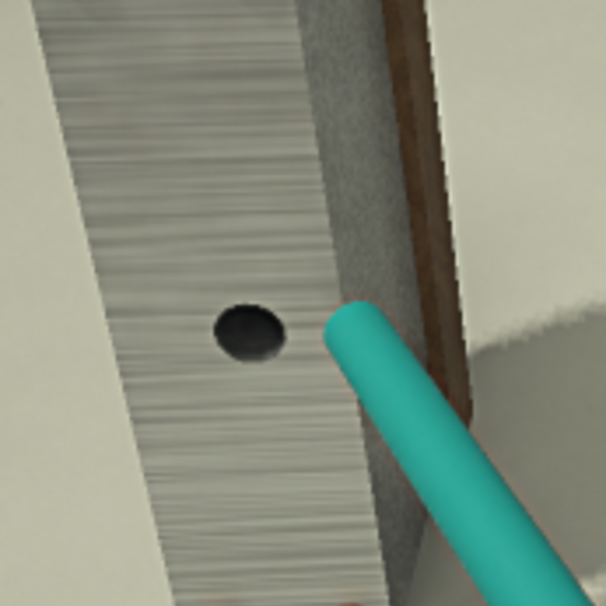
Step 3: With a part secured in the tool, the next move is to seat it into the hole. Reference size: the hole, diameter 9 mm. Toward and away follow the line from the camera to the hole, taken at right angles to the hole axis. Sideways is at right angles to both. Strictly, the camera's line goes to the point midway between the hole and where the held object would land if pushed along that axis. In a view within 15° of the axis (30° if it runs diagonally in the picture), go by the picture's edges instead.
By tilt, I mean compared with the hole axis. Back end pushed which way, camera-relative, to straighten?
Away from the camera.

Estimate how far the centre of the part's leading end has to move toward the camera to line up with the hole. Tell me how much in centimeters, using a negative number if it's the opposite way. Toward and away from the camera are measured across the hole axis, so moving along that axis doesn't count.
-0.8
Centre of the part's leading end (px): (355, 330)
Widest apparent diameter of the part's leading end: 67 px
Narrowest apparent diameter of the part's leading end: 53 px
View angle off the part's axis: 33 degrees
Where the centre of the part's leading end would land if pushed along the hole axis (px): (360, 317)
